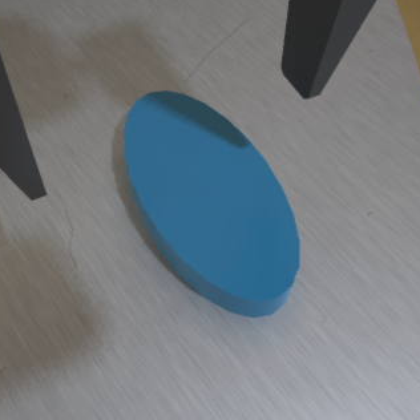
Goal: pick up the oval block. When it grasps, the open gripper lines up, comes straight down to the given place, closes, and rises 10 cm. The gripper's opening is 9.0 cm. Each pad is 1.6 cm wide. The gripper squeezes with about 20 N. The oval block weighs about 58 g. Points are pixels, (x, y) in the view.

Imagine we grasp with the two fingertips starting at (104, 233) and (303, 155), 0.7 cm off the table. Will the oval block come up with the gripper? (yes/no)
yes
